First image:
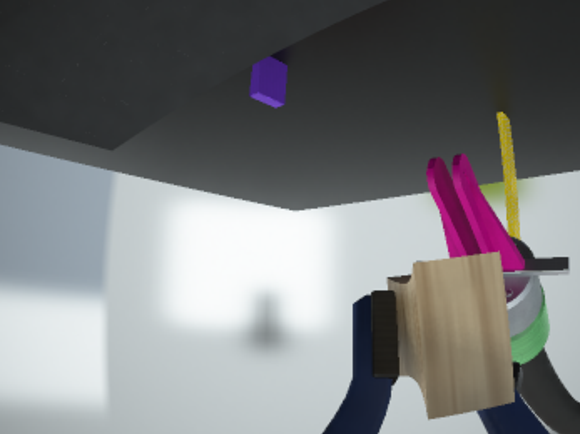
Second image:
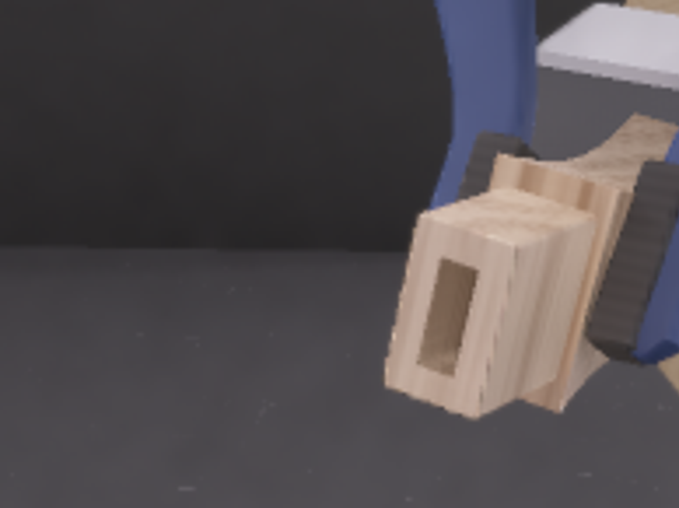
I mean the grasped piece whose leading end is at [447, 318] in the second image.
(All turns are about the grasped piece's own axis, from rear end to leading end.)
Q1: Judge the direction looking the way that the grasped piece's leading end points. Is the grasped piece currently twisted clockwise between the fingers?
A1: no
